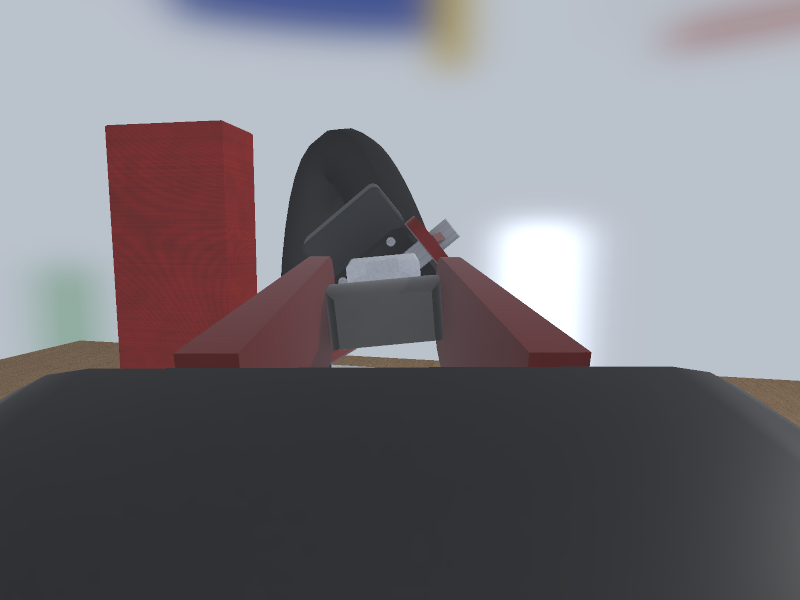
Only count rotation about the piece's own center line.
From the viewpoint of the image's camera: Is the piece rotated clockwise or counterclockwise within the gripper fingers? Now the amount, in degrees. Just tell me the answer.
counterclockwise, 6°

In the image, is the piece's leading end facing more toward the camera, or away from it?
away

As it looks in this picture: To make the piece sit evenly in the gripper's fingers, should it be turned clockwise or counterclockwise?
clockwise

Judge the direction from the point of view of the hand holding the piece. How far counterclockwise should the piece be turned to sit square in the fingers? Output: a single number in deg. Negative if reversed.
-6

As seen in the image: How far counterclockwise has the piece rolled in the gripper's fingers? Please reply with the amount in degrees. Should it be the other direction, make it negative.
6
